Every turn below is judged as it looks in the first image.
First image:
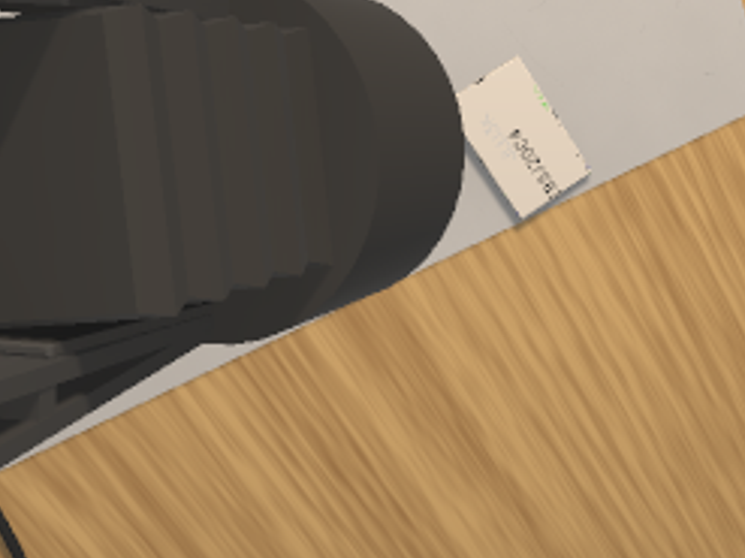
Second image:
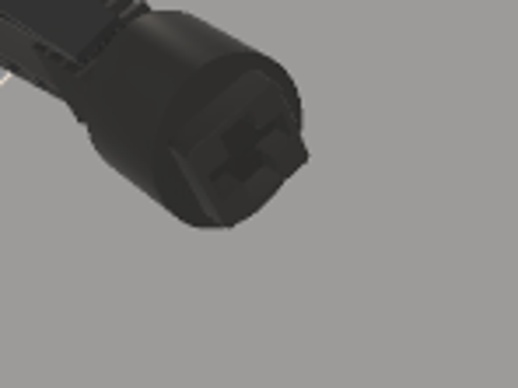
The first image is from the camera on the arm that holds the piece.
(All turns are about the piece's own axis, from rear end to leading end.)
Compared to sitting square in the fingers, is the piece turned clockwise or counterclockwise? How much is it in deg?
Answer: 8° counterclockwise

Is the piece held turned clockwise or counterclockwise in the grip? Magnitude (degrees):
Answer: 8° counterclockwise
